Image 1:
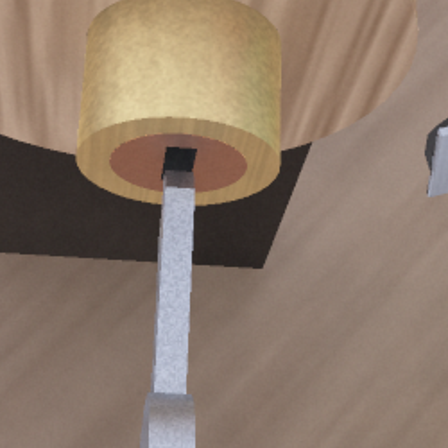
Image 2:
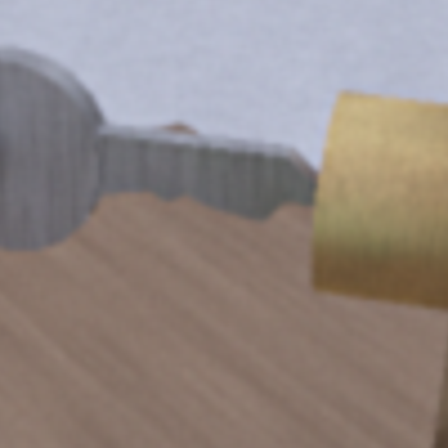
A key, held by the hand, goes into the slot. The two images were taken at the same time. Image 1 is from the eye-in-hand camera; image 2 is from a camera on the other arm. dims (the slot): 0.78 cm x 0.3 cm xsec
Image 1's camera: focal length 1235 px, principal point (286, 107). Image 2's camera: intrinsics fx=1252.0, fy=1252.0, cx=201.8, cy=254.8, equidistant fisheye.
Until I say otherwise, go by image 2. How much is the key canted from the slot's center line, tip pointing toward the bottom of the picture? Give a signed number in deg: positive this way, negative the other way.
0
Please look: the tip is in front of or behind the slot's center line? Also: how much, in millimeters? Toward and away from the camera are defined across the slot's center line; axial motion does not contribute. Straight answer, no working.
0.0 mm
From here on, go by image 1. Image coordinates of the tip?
(178, 175)
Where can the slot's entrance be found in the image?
(178, 164)
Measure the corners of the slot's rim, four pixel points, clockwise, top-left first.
(166, 145), (197, 148), (190, 181), (160, 179)
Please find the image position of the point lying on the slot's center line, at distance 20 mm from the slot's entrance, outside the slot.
(168, 362)
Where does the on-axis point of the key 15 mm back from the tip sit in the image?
(170, 323)
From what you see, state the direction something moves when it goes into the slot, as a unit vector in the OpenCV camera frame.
[0.00, -0.88, 0.48]
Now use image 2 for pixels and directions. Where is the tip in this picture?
(317, 190)
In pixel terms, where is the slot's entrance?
(330, 191)
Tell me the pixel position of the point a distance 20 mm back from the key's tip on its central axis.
(124, 165)
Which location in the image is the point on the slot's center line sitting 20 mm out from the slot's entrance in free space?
(136, 166)
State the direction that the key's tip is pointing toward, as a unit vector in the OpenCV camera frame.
[0.97, 0.14, -0.21]
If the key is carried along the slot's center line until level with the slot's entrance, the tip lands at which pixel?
(330, 191)
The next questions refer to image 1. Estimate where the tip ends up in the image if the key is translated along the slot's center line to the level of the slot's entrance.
(179, 164)
